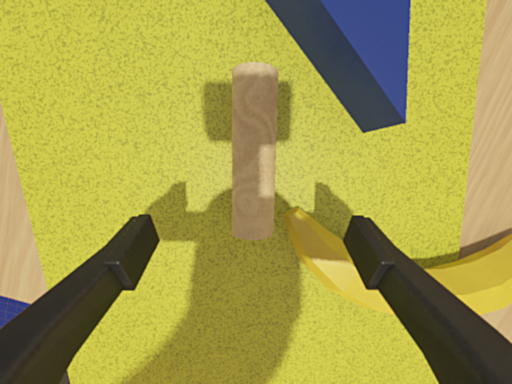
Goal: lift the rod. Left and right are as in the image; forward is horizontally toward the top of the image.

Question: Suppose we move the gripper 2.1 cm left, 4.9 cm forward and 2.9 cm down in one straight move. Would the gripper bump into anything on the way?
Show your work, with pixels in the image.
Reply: Path of the gripper's tip: (252, 228) to (213, 124)
Height above the table: 5.6 cm to 2.7 cm
Nothing is in the way.
Answer: No

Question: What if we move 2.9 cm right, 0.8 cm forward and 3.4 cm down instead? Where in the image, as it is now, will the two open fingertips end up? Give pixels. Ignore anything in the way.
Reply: (231, 195) and (368, 196)

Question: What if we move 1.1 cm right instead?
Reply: (180, 227) and (370, 228)
